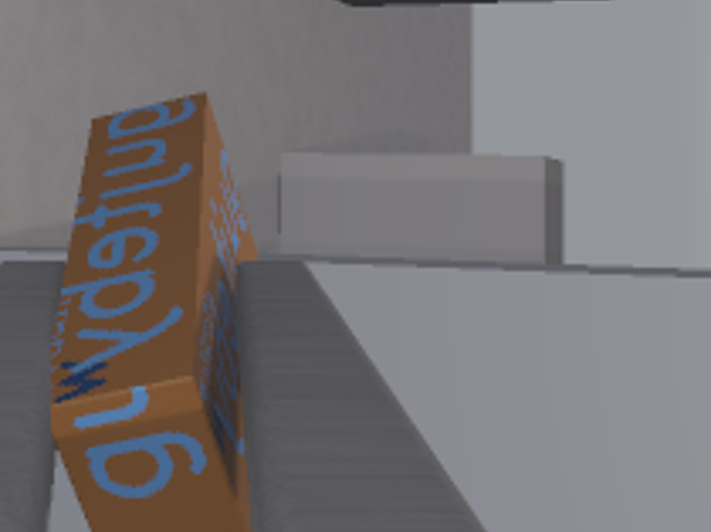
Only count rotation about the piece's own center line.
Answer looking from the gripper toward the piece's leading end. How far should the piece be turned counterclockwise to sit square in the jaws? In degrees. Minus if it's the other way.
-16
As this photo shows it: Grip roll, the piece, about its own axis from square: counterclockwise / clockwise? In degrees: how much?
counterclockwise, 16 degrees
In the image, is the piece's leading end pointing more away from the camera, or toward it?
away
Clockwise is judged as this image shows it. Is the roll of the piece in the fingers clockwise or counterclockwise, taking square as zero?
counterclockwise
